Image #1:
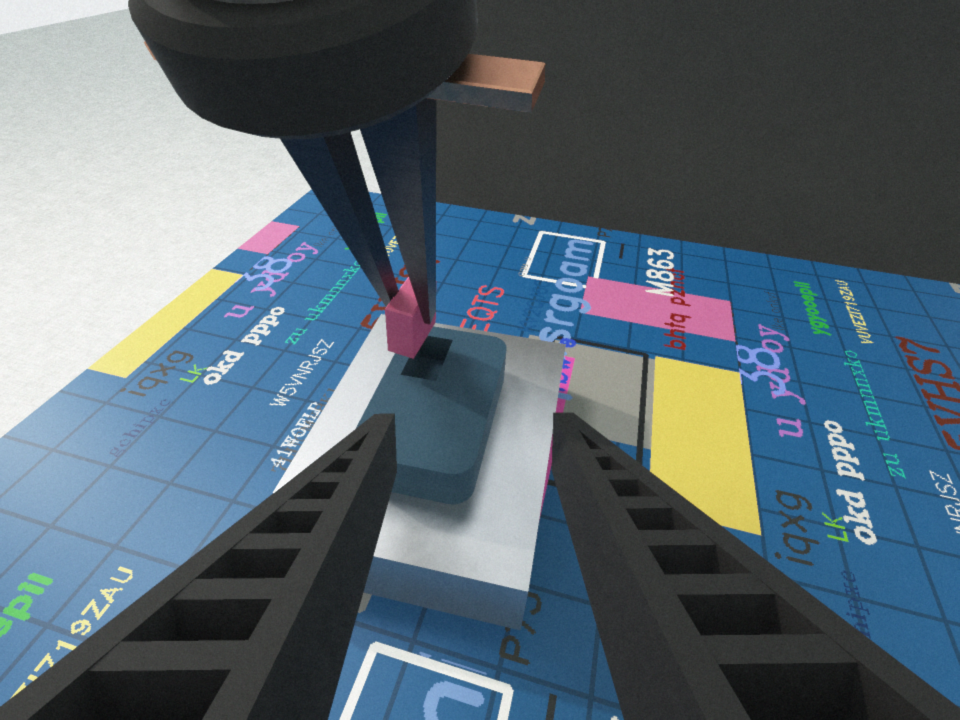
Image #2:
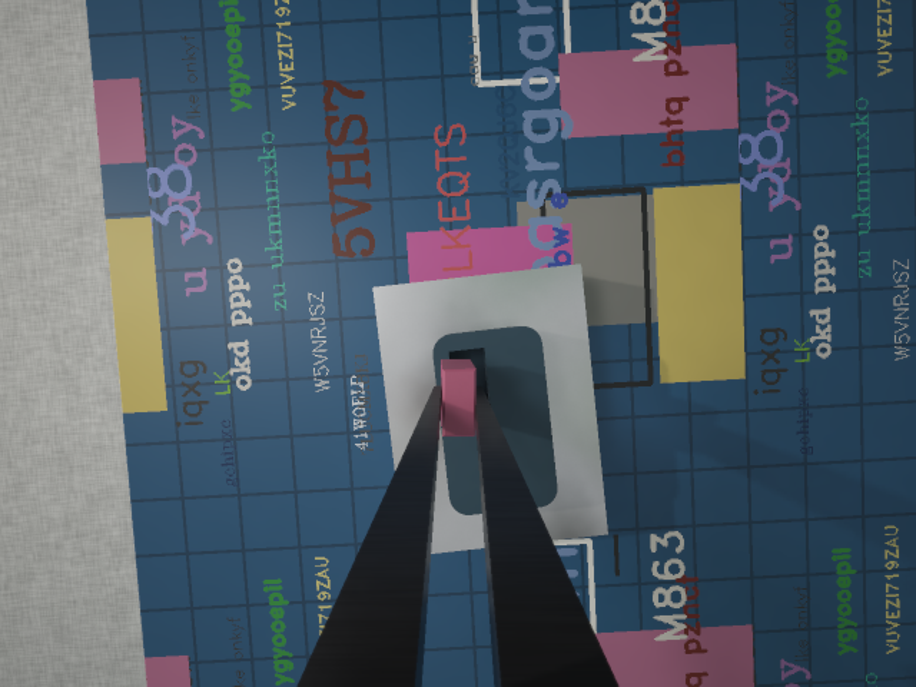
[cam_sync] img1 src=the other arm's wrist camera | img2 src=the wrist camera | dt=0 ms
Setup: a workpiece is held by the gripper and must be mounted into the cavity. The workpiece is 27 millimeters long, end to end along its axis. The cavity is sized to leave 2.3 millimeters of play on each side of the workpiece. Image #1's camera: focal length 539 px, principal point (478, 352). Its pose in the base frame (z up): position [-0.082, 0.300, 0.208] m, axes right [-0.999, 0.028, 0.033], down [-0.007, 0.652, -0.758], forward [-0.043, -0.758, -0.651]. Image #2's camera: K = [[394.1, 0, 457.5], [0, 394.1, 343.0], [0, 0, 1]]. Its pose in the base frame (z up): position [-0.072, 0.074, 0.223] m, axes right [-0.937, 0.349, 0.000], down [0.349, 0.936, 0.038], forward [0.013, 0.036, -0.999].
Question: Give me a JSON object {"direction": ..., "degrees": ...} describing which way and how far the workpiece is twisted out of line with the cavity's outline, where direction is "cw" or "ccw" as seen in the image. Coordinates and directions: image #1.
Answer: {"direction": "cw", "degrees": 6.4}

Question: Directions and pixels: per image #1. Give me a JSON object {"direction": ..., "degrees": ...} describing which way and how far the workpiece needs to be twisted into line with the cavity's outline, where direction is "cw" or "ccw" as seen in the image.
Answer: {"direction": "ccw", "degrees": 6.4}

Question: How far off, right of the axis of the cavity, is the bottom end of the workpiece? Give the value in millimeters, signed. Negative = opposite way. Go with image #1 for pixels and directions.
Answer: -6.9

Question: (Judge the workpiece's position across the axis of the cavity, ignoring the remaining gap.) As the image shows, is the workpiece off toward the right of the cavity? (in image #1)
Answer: No

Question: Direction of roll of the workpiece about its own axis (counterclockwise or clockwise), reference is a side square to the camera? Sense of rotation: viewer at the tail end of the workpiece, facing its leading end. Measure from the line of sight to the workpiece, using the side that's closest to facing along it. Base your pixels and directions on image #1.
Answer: clockwise

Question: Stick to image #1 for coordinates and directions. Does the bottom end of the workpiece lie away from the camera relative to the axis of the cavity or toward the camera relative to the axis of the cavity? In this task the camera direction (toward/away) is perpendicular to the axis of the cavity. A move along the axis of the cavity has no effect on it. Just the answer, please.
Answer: away

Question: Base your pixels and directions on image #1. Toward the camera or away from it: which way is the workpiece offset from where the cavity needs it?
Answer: Away

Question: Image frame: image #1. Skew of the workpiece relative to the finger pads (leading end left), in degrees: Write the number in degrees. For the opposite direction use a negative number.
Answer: +3.6

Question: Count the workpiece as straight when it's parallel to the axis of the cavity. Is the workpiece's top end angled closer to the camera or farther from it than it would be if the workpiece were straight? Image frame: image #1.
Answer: It's angled closer to the camera.

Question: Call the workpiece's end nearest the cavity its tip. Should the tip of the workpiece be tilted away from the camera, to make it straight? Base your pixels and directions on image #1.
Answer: No
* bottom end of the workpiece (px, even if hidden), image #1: (412, 337)
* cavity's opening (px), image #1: (427, 356)
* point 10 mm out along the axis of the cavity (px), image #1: (427, 340)
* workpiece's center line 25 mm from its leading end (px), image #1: (411, 297)
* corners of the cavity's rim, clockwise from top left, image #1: (420, 334), (452, 339), (436, 381), (400, 374)
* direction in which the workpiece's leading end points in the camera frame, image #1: [-0.07, 0.70, 0.71]
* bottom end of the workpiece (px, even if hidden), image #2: (455, 388)
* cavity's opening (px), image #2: (470, 381)
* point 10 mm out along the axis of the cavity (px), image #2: (470, 384)
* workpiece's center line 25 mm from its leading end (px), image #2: (458, 402)
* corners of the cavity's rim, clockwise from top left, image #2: (448, 351), (484, 347), (491, 411), (455, 415)
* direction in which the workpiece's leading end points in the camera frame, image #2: [-0.06, -0.11, 0.99]
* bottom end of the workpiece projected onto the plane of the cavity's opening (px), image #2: (455, 384)
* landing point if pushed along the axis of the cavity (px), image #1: (413, 354)
